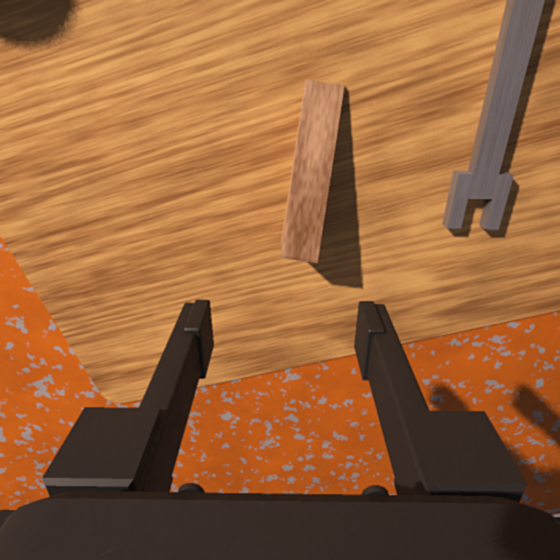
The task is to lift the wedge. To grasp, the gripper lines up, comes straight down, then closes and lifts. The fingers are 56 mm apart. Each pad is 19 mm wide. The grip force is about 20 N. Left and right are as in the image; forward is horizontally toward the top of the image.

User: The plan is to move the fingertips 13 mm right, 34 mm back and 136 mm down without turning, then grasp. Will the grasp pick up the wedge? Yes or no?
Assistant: No

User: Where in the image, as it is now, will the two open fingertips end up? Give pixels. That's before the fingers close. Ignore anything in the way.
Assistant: (263, 259) and (340, 259)

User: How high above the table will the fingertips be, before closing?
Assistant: 8 mm

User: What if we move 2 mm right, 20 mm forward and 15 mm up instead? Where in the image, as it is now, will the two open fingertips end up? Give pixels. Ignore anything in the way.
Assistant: (207, 298) and (374, 300)

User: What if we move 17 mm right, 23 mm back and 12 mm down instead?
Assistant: (259, 351) and (386, 352)
